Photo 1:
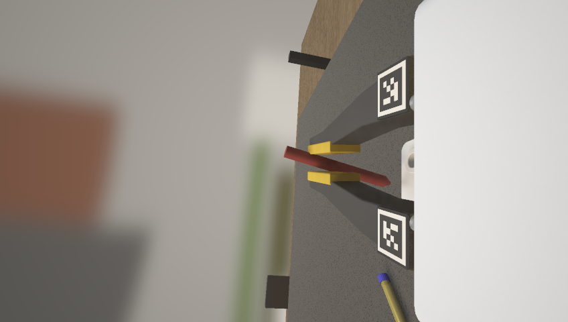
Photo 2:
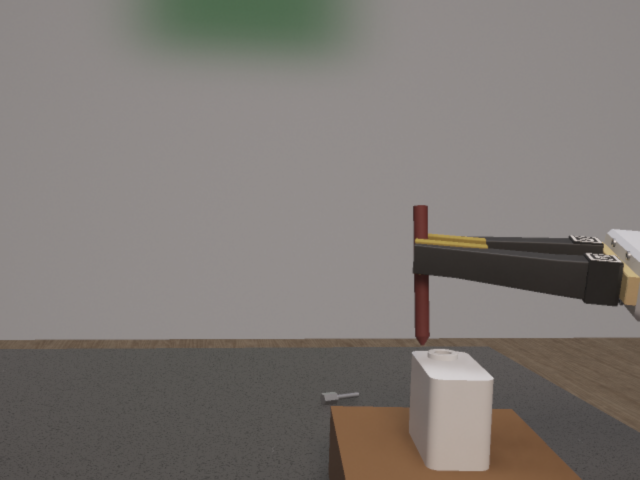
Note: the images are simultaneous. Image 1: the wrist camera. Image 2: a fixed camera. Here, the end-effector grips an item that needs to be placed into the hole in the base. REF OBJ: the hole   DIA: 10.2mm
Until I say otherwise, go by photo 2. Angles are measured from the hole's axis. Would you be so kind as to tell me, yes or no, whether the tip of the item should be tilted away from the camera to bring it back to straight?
Yes
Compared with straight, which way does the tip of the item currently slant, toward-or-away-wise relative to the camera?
Toward the camera
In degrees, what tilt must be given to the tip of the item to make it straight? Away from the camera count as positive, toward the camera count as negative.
+9°
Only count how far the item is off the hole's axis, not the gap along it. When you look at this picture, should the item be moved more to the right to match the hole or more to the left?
right
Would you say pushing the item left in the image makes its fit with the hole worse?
Yes
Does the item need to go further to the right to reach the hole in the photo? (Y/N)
Y
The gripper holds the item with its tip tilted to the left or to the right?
The tip is tilted to the right.
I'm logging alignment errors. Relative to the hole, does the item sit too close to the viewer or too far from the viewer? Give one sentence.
It sits too close to the viewer.
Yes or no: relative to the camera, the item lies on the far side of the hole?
No
